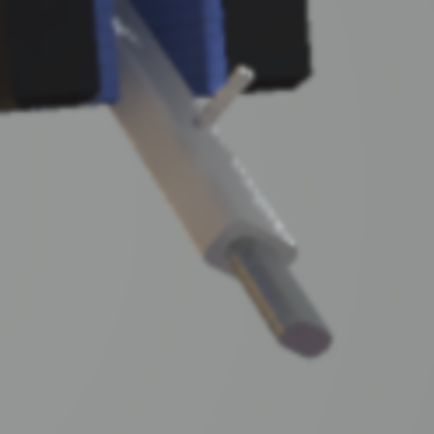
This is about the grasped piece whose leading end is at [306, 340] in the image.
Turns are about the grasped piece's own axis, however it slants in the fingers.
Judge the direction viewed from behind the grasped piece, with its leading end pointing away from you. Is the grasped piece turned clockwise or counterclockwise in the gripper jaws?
Counterclockwise

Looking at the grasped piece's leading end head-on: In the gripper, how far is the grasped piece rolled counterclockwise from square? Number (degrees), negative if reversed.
-31
